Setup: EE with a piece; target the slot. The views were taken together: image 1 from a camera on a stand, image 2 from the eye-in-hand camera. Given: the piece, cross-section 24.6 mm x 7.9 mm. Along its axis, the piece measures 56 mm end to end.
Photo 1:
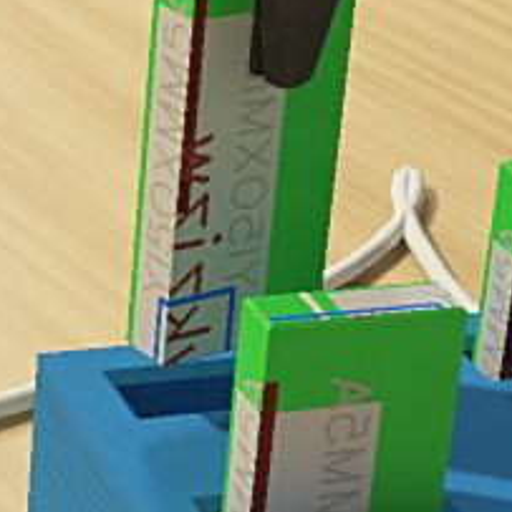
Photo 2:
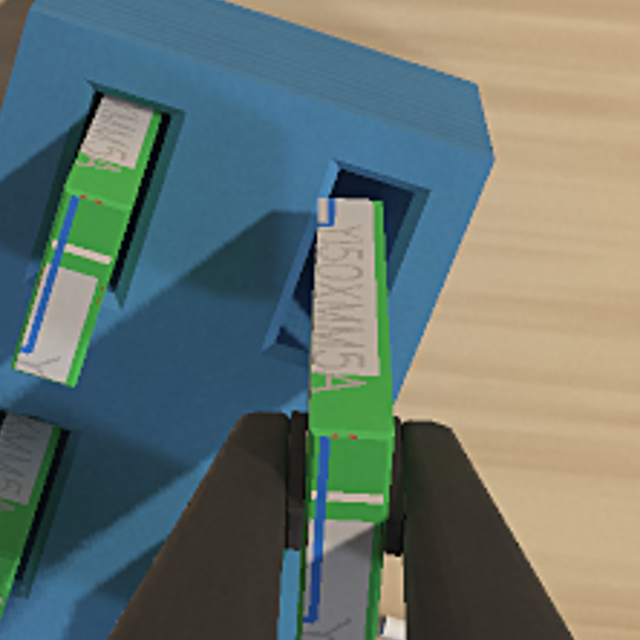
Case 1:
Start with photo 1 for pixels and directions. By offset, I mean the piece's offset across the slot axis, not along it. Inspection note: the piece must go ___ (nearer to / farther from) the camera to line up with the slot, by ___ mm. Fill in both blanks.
Farther from, 1.0 mm
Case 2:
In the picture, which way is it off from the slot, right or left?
left
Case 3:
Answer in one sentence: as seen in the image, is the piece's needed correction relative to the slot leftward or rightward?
Its needed correction is rightward.
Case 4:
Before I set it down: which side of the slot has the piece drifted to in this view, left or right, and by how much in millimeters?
Left, 1.4 millimeters
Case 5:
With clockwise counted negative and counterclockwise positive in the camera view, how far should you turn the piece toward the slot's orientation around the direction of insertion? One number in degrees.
-15°
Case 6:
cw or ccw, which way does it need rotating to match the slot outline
cw
